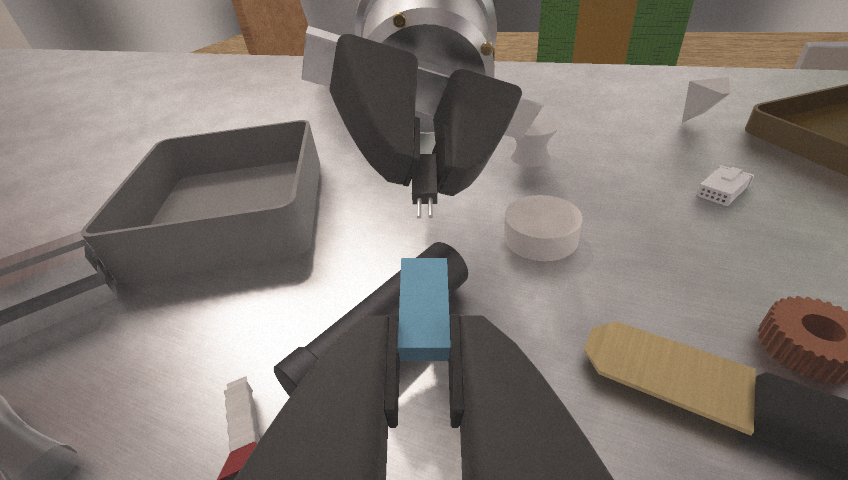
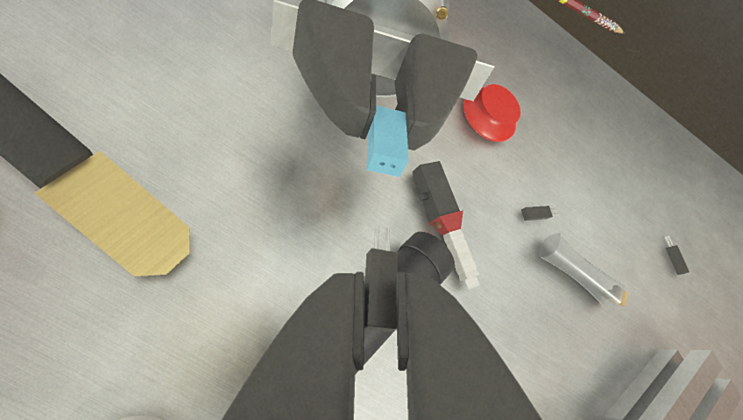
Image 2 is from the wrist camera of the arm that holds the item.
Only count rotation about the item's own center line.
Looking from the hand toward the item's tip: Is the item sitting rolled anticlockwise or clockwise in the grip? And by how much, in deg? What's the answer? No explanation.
Clockwise, 20°
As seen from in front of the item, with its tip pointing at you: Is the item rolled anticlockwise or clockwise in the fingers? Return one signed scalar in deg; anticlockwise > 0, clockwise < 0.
20
